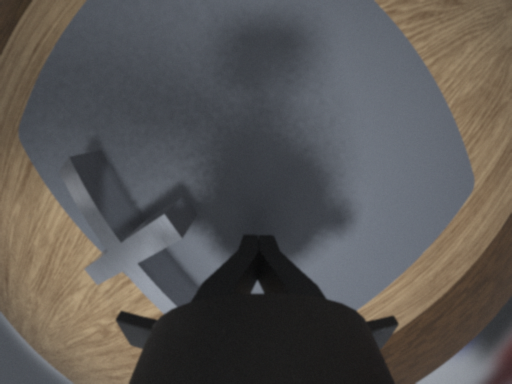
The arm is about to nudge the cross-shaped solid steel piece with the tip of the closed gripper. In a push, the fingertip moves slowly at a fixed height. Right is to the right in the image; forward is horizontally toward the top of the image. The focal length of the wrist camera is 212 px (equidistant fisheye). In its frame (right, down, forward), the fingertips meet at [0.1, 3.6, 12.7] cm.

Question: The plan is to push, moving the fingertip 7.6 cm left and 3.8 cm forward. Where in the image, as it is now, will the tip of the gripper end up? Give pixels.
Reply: [134, 190]

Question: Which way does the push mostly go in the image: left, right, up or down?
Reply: left

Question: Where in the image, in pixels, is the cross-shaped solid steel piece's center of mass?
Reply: [134, 244]

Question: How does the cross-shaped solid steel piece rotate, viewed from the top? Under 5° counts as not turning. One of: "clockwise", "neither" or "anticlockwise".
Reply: anticlockwise
